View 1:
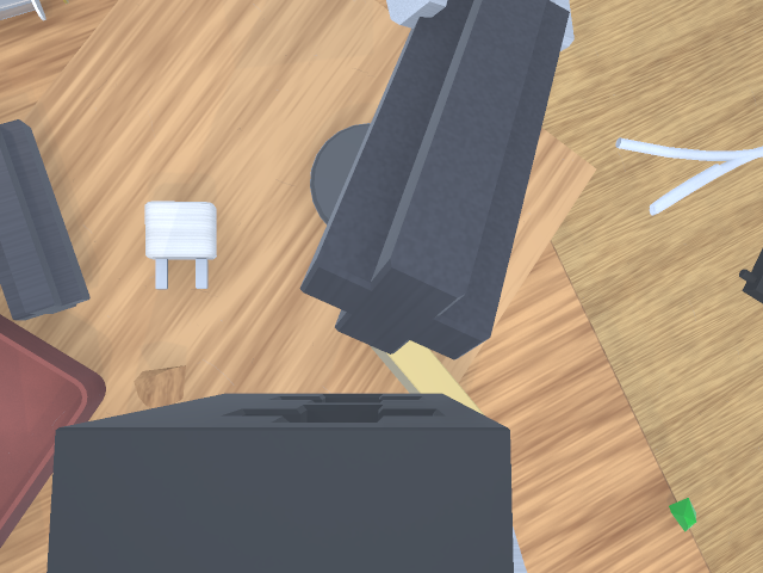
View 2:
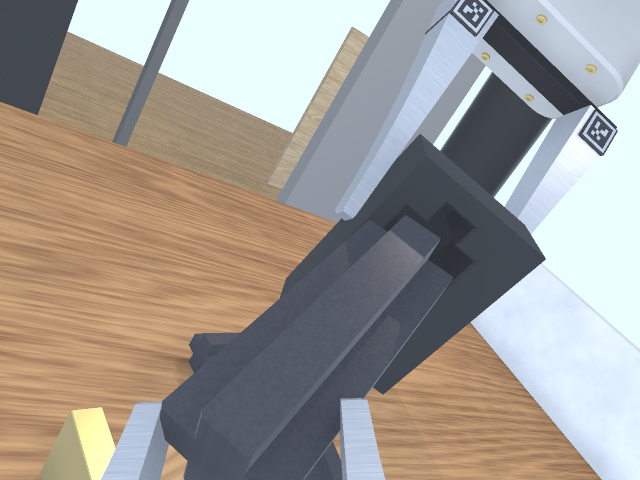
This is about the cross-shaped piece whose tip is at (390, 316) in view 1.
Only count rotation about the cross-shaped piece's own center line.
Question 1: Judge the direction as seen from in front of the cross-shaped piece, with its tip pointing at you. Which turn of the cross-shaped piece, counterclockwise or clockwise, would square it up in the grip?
Clockwise
